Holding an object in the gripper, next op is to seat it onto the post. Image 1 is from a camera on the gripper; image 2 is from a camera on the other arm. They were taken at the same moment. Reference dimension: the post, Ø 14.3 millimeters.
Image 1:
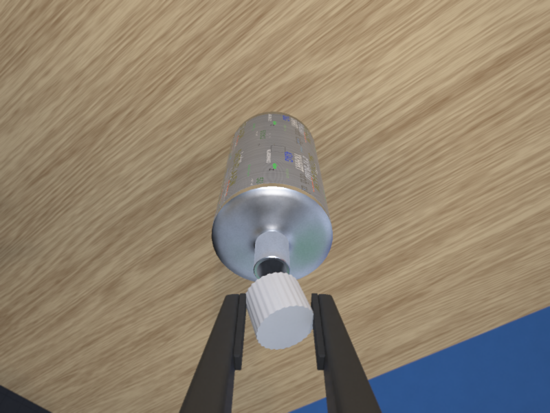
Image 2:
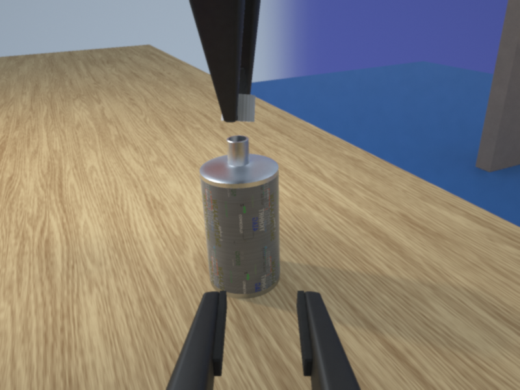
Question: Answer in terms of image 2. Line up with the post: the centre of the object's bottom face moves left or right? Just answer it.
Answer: Left

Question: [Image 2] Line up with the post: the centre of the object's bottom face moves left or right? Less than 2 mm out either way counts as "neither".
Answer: neither

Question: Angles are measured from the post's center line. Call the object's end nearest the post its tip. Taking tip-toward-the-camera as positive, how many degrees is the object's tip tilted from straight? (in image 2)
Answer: 17 degrees

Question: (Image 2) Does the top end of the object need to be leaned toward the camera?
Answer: Yes

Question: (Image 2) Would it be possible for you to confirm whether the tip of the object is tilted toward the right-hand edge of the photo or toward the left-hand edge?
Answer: It is tilted toward the left-hand edge.

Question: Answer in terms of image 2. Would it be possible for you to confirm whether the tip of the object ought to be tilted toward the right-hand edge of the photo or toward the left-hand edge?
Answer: It ought to be tilted toward the right-hand edge.

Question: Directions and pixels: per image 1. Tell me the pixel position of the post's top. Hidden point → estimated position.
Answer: [271, 271]

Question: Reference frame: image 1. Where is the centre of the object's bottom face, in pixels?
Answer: [272, 294]

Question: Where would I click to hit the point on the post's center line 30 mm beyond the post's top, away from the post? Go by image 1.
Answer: [271, 333]

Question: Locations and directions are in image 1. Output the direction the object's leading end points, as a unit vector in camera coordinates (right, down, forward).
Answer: [-0.30, -0.53, 0.80]

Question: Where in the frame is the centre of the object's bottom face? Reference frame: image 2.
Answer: [237, 121]

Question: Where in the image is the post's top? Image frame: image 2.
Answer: [237, 138]

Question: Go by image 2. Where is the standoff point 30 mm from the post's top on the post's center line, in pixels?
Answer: [234, 91]

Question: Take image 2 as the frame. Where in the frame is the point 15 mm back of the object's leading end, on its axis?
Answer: [238, 96]

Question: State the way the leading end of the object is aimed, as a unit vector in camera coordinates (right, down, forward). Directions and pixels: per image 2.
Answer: [-0.04, 0.99, 0.15]

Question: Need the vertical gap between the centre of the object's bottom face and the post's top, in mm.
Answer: 11.5 mm

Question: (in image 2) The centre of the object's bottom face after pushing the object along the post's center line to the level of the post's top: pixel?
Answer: [238, 138]

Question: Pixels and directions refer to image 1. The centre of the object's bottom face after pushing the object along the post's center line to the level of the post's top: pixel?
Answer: [272, 272]
